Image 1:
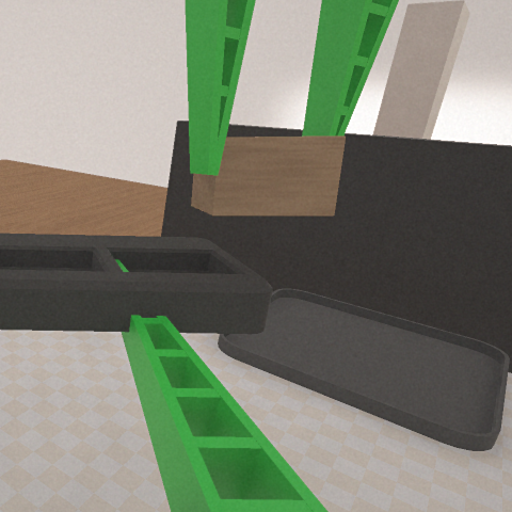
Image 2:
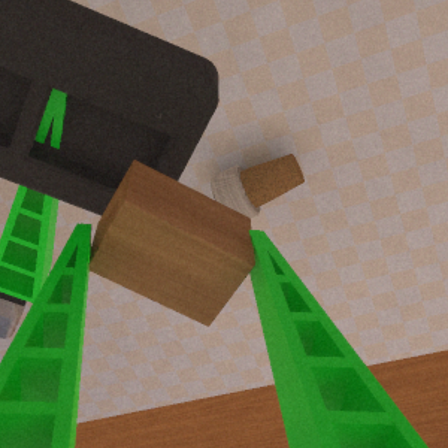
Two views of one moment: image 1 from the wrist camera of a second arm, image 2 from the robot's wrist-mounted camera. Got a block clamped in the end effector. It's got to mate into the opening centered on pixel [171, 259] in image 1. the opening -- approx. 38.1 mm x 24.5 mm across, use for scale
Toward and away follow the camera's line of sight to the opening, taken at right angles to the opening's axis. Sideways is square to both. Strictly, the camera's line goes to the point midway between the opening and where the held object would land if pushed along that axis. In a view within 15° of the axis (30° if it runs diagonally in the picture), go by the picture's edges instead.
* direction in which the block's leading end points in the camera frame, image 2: [0.09, -0.50, 0.86]
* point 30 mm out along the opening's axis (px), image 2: (84, 204)
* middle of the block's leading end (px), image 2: (173, 220)
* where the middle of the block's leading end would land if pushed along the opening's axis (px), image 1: (247, 263)

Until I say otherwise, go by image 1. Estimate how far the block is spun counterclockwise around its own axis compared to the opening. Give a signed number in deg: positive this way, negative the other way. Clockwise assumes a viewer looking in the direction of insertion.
-5

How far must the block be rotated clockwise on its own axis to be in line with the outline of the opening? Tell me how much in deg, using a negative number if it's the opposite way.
-5
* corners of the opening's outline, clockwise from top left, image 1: (109, 248), (211, 250), (241, 272), (125, 270)
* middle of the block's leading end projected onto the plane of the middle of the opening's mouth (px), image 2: (175, 185)
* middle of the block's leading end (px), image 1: (257, 211)

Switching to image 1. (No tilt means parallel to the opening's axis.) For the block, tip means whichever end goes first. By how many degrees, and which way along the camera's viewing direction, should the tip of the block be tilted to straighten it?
3° away from the camera

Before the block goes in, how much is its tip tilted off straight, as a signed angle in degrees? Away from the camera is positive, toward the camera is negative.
-3°
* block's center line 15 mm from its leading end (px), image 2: (170, 248)

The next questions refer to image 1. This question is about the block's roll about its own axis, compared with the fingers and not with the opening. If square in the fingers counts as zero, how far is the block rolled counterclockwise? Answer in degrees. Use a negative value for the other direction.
-24
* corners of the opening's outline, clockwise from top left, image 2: (51, 89), (174, 139), (142, 202), (27, 158)
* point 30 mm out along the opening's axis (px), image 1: (182, 173)

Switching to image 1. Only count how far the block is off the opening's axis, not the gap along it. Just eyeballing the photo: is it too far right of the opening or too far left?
It's too far right.

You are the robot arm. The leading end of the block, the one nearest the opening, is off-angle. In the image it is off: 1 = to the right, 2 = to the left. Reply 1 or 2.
1

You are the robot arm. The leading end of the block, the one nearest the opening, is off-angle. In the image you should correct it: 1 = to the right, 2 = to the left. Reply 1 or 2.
2
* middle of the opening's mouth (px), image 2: (99, 148)
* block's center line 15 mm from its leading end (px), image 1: (262, 165)

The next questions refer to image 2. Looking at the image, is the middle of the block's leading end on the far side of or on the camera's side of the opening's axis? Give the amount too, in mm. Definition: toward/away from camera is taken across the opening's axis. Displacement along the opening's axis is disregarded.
far side, 8.2 mm

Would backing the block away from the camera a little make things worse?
Yes
